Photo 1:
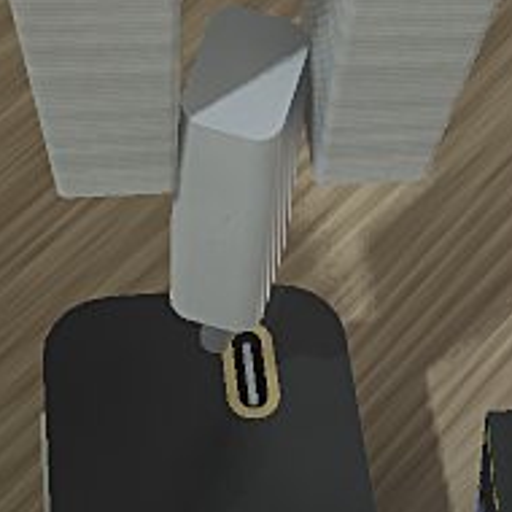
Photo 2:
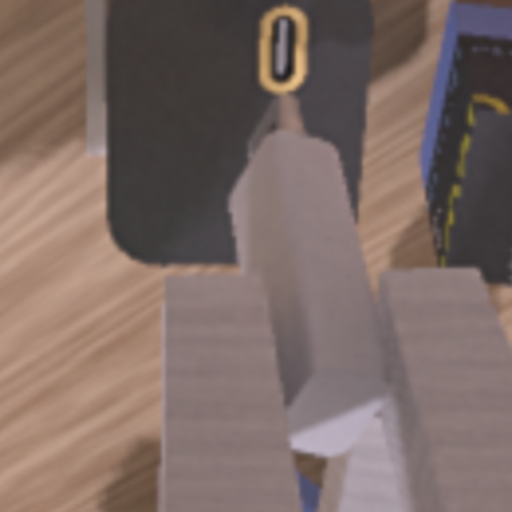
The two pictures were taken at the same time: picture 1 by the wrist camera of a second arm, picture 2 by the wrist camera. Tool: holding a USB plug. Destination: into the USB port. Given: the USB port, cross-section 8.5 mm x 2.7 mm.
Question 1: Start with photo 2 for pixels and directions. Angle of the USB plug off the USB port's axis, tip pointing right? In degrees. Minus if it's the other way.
0
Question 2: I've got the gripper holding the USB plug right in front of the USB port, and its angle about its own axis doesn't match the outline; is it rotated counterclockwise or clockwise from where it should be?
It's rotated 22° clockwise from where it should be.
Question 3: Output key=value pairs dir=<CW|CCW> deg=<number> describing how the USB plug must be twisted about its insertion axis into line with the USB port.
dir=CCW deg=22
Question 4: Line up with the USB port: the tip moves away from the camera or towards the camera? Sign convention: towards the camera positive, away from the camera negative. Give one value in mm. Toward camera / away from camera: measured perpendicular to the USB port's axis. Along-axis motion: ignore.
+0.7
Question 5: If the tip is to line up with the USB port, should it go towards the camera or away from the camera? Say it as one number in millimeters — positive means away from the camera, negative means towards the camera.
-0.7
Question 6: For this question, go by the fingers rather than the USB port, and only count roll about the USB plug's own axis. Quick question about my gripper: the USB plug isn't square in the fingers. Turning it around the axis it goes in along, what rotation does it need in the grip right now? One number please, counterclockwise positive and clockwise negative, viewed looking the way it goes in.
22°
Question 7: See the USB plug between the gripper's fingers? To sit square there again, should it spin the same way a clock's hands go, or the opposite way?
It should spin the opposite way to a clock's hands, by 22°.
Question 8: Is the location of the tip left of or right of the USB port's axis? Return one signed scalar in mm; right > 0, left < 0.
-2.6
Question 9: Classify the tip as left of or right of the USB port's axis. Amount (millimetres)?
left, 2.6 mm
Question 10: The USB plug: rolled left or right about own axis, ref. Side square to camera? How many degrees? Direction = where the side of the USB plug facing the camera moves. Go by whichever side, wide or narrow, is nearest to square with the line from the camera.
right, 34°
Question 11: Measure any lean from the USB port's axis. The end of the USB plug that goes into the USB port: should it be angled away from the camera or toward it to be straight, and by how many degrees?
Away from the camera, 7°
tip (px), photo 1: (225, 311)
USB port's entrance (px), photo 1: (250, 369)
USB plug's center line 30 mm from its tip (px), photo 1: (243, 102)
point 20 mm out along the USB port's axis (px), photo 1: (253, 237)
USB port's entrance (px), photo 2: (283, 49)
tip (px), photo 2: (271, 123)
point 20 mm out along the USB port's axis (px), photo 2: (309, 166)
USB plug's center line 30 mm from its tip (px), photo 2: (323, 376)
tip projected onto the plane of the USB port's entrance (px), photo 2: (259, 59)
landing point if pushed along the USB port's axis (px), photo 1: (225, 382)
